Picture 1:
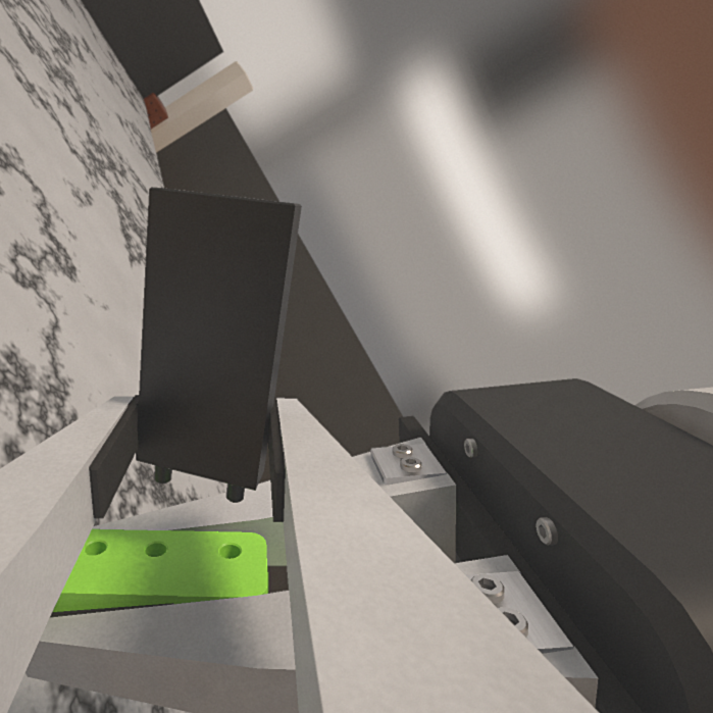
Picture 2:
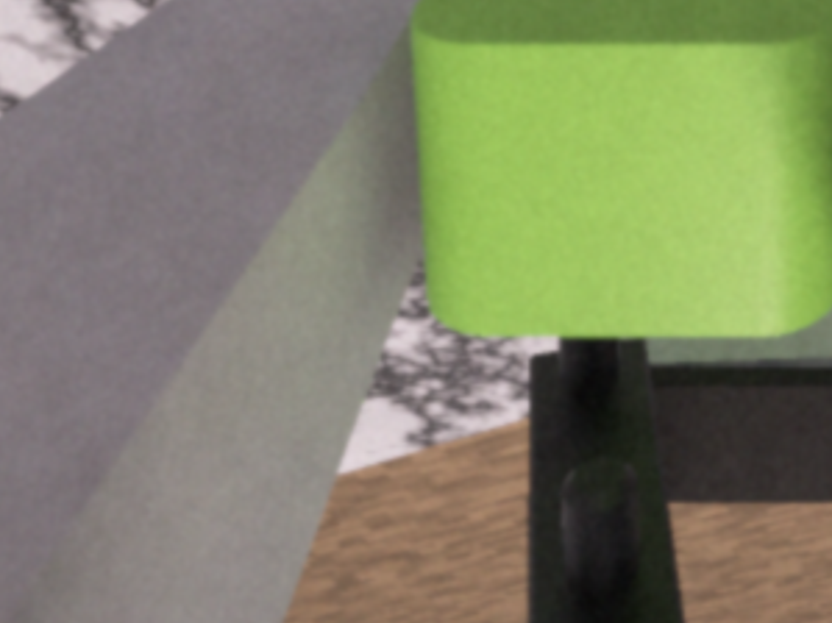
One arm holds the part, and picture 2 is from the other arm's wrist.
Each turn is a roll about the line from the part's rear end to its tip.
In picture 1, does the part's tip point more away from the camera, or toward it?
away
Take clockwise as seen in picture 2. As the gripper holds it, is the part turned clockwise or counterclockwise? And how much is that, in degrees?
counterclockwise, 13°
